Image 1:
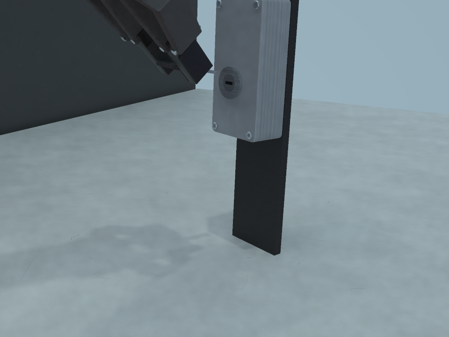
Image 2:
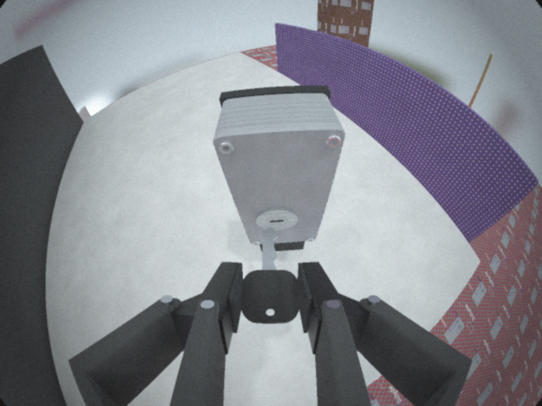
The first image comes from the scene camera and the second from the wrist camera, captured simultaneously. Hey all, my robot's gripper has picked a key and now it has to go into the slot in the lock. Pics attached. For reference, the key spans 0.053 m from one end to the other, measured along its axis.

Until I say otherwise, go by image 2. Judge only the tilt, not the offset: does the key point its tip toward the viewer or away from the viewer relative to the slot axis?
away
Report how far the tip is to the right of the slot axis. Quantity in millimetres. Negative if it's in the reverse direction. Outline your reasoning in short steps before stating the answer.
Tip at [270, 228], slot at [276, 221]
Gap along the axis ≈ 9.0 mm
Pushed straight in, it lands at [269, 215]
Its miss has a component of 6.8 px to the left
Scale that way ≈ 1.63 px/mm
Offset = 6.8 / 1.63 = 4.2 mm
Final answer: -4.2
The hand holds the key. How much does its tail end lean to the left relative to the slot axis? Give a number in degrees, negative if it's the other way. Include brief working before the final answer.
Tip at [270, 228]
50 mm back along its center line: [270, 316]
If it were straight, that would be at [274, 317]
The difference has a component of 3.2 px to the left
At about 2.11 px/mm, that's 3.2 / 2.11 = 1.5 mm
Its tail end leans asin(1.5 / 50) = 2° that way, so its tip points to the right
Final answer: 2
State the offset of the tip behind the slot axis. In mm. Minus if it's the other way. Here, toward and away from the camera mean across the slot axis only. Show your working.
Image 2: tip at [270, 228], slot at [276, 221]
Image 1: tip at [217, 72], slot at [228, 83]
Let g be the gap along the axis, d the offset away from image 2's camera, and s the offset to the right in image 2
s ≈ -4.2 mm
In image 2 it looks 4.1 mm out along the axis: 0.88 g + 0.47 d + 0.01 s = 4.1
In image 1 it looks -8.7 mm across the axis (down is positive): 0.98 d + 0.19 s = -8.7
Solving: g = 9.0 mm, d = -8.1 mm
Final answer: -8.1
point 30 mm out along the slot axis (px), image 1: [199, 84]
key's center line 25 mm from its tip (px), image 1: [192, 68]
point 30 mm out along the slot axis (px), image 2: [279, 267]
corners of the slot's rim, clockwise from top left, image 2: [269, 220], [283, 219], [283, 221], [270, 222]
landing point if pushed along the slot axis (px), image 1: [226, 72]
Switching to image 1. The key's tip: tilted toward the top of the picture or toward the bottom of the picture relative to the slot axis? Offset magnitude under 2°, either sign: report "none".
down
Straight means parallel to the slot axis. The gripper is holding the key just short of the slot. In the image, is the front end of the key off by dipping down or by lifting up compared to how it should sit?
down
